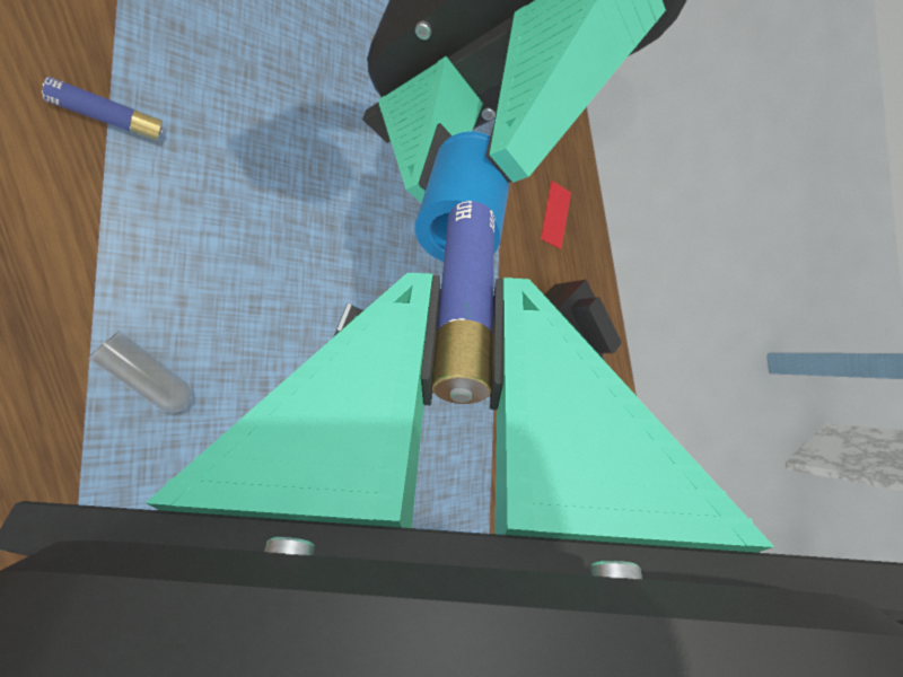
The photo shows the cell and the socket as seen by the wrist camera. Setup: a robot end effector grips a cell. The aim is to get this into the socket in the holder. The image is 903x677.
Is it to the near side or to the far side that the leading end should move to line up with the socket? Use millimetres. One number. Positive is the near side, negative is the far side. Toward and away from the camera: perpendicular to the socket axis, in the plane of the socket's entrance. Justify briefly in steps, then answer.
Leading end at [471, 219], socket at [456, 235]
Gap along the axis ≈ 2.9 mm
Pushed straight in, it lands at [473, 210]
Its miss has a component of 27.9 px to the near side
Scale that way ≈ 3.2 px/mm
Offset = 27.9 / 3.2 = 8.7 mm
Answer: -8.7
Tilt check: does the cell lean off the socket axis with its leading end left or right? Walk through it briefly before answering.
Leading end at [471, 219]
30 mm back along its center line: [465, 326]
If it were straight, that would be at [447, 325]
The difference has a component of 17.1 px right
At about 5.27 px/mm, that's 17.1 / 5.27 = 3.2 mm
Its rear end leans asin(3.2 / 30) = 6° that way, so its leading end points left
Answer: left
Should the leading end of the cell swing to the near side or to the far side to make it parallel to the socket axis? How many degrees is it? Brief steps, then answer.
If it were straight, the cell would be seen about 42° from end-on
It's seen about 41° from end-on
Its rear end leans 42 - 41 = 1° to the near side, so its leading end points to the far side
Answer: near side, 1 deg
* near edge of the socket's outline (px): [461, 214]
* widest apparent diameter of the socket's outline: 55 px
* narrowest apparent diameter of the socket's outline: 40 px
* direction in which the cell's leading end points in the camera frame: [0.06, -0.82, 0.56]
